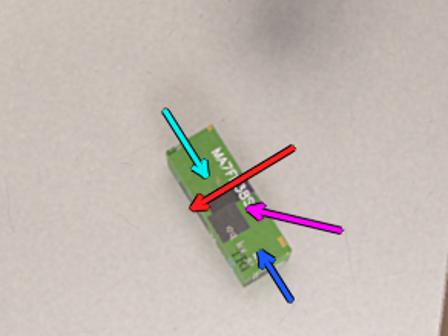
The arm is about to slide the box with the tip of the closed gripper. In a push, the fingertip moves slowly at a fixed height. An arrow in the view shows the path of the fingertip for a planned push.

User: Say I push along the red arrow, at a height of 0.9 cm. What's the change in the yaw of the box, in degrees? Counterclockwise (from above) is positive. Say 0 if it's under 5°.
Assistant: 47
